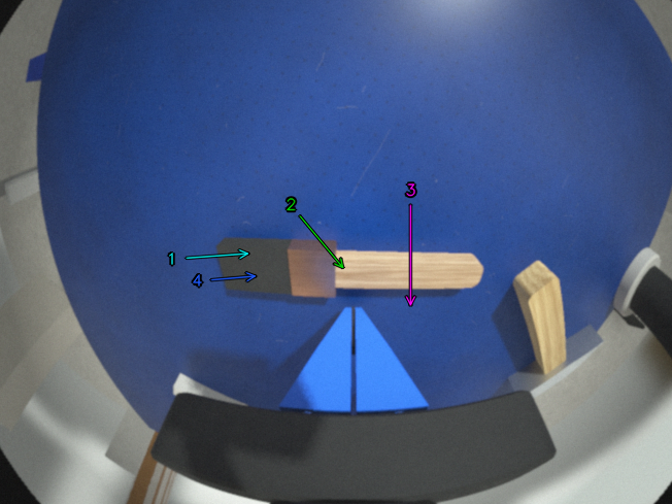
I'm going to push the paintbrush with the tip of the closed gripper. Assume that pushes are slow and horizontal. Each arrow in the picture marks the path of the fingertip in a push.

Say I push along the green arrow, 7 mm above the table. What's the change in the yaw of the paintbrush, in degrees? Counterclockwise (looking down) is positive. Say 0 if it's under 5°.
0
